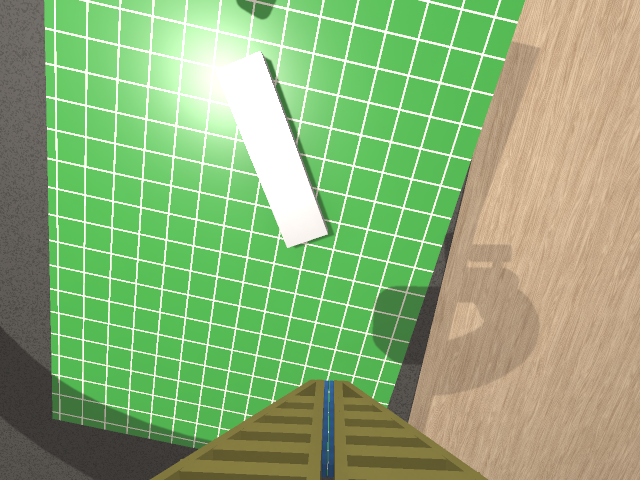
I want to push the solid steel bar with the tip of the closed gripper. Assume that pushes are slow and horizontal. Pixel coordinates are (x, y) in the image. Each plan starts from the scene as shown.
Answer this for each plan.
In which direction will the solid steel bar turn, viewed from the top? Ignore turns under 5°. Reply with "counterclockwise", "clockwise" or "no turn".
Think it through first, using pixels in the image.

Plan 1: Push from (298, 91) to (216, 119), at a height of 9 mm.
Center of mass: (276, 157)
Looking along the push, its line passes 42 mm right of the center of mass.
Pushing on the right turns it counterclockwise.
Answer: counterclockwise

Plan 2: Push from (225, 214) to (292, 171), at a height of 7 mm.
Center of mass: (276, 157)
Looking along the push, its line passes 17 mm right of the center of mass.
Pushing on the right turns it counterclockwise.
Answer: counterclockwise

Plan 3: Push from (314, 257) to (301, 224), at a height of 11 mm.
Center of mass: (276, 157)
Looking along the push, its line passes 1 mm left of the center of mass.
That leaves almost no lever to turn it.
Answer: no turn
